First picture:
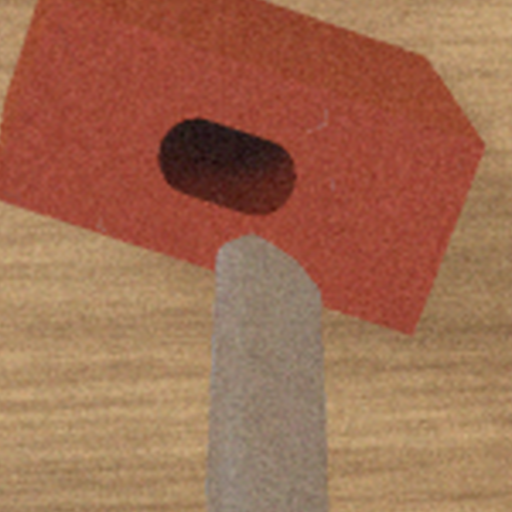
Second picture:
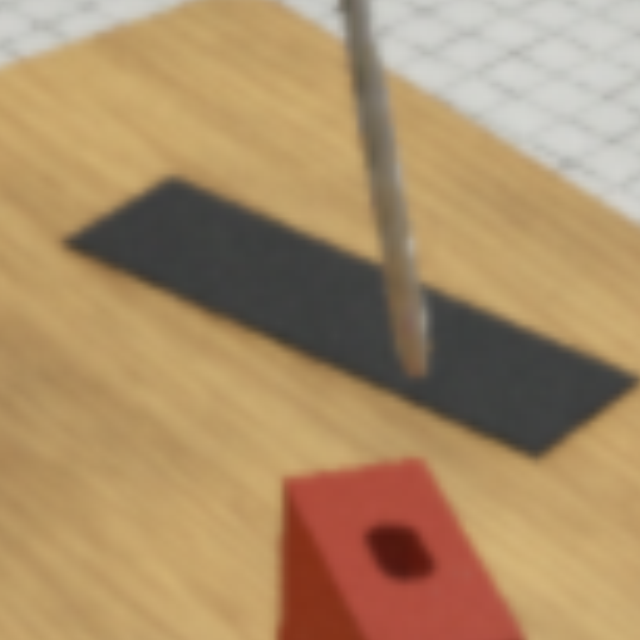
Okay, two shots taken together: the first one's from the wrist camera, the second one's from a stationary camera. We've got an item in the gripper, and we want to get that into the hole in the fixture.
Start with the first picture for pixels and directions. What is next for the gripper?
Tilt the item's tail end 4° right and 11° up in the image, pivoting on its leading end. Roll it 16° counterclockwise, as seen from its tail end. Shift the item 1.9 mm left. Then guide it straight in.
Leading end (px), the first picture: (269, 257)
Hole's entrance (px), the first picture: (227, 167)
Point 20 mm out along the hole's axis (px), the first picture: (238, 220)
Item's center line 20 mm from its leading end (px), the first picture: (268, 376)
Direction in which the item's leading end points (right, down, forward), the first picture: [0.00, -0.48, 0.88]
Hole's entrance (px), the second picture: (399, 552)
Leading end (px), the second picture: (416, 362)
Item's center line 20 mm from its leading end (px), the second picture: (393, 226)
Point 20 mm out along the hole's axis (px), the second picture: (407, 420)
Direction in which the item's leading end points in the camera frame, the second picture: [0.20, 0.72, 0.67]
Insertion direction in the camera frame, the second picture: [0.00, 0.77, 0.64]
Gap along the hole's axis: 29.6 mm
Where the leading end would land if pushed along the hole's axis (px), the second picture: (404, 561)
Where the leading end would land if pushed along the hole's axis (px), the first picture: (248, 174)
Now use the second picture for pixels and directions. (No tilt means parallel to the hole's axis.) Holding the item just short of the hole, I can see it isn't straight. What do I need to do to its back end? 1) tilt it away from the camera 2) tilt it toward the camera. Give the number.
1
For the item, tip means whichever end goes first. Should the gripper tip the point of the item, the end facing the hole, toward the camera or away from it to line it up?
Toward the camera
